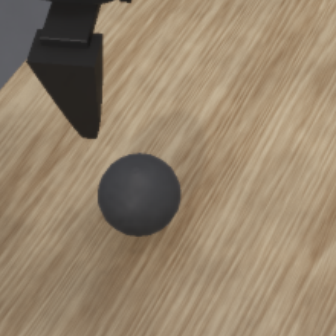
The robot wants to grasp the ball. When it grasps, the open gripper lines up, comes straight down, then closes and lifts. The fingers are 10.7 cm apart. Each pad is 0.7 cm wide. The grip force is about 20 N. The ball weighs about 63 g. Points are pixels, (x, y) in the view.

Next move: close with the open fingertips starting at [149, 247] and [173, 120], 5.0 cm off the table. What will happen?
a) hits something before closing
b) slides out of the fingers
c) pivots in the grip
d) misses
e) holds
b
